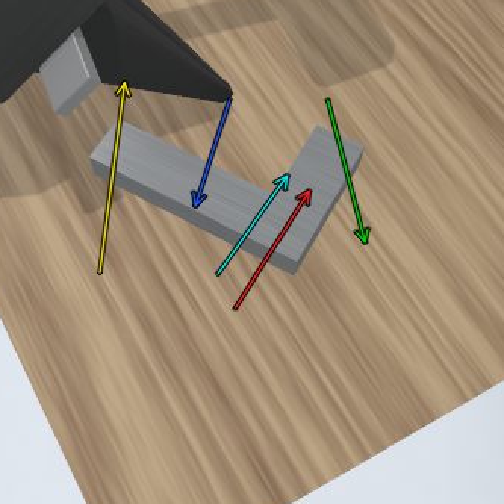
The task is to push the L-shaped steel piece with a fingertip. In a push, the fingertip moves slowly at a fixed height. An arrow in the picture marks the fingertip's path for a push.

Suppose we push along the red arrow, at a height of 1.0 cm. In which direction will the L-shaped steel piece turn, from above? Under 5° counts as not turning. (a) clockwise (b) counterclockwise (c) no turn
b
